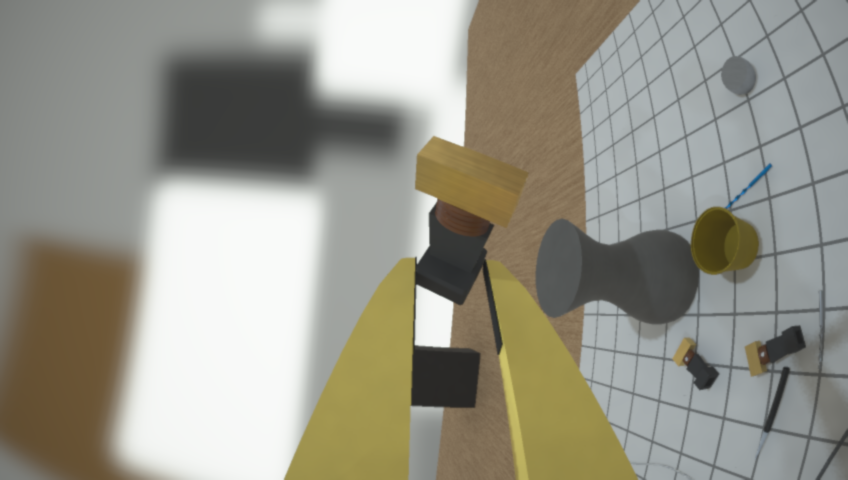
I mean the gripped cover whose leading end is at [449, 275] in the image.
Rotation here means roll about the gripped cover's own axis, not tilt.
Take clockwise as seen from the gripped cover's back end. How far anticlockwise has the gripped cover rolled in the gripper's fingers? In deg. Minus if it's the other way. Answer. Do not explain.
-27

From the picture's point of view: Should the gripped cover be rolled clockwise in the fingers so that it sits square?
No

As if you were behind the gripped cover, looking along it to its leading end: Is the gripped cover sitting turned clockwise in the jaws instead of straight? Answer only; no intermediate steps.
Yes

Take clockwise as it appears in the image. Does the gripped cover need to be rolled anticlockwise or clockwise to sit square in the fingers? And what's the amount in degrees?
Anticlockwise, 27 degrees
